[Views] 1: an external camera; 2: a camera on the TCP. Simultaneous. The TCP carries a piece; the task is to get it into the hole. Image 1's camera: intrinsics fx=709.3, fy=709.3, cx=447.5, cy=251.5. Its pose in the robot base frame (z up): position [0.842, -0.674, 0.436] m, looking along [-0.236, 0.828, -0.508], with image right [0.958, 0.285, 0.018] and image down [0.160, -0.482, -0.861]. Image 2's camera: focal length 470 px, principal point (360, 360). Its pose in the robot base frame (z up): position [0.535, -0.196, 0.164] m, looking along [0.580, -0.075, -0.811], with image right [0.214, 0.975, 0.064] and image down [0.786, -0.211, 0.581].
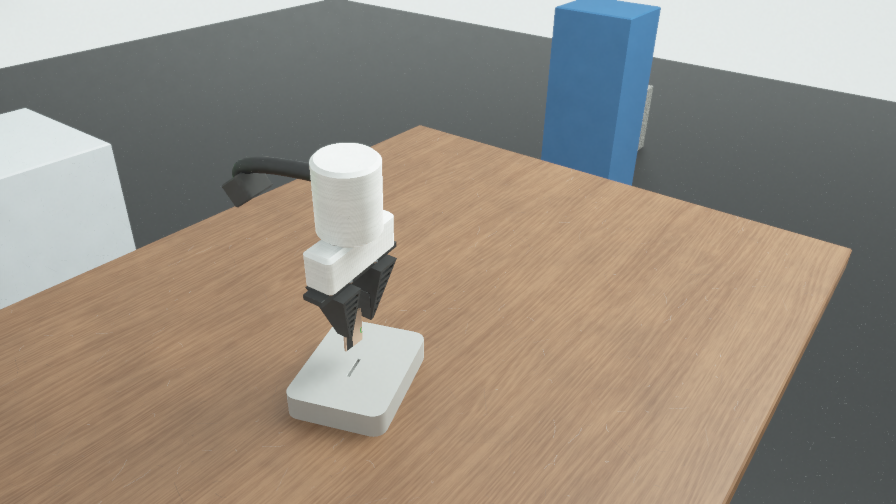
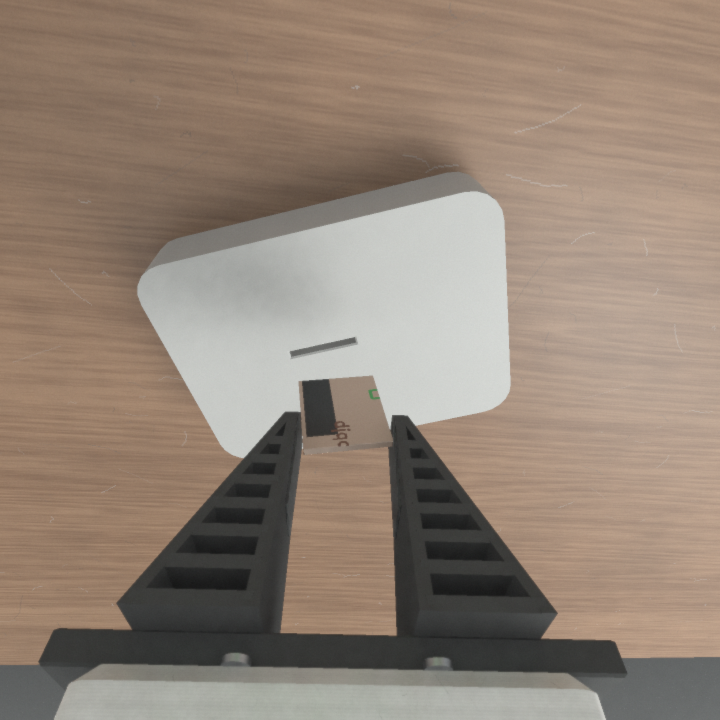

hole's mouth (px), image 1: (353, 367)
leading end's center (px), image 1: (353, 345)
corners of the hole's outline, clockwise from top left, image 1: (357, 358), (360, 359), (349, 376), (346, 375)
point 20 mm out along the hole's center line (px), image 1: (352, 349)
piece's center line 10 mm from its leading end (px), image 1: (353, 335)
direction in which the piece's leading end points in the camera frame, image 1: [-0.01, 0.91, 0.41]
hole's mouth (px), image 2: (322, 347)
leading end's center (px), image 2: (336, 380)
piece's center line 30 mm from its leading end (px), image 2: (347, 443)
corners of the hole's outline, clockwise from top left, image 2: (289, 352), (354, 337), (356, 343), (291, 357)
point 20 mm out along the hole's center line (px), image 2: (322, 382)
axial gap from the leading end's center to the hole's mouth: 0.0215 m
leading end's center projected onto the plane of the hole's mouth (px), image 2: (334, 343)
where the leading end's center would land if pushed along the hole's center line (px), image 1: (354, 364)

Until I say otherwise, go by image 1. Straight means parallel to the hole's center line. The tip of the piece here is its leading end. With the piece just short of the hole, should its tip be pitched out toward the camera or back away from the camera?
Back away from the camera

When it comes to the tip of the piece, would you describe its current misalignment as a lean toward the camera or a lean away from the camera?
Toward

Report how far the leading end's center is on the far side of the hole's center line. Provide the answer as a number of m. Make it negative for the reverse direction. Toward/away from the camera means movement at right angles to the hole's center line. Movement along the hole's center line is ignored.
+0.0045

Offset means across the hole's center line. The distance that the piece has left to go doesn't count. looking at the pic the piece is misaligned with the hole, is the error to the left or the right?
to the right

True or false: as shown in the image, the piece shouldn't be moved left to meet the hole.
False

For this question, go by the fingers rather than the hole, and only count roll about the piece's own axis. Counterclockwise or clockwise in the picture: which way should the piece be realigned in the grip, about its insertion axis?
clockwise

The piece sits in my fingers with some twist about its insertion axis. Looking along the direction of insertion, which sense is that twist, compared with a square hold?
Counterclockwise

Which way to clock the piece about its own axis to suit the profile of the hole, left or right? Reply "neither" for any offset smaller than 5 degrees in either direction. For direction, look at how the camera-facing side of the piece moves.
right

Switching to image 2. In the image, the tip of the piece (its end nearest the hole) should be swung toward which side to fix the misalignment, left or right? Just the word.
right

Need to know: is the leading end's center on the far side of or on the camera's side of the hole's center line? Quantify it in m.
camera's side, 0.0018 m

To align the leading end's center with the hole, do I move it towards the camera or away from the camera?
away

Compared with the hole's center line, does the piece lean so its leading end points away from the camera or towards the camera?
away

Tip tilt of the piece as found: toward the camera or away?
As found, the tip is tilted 4° away from the camera.
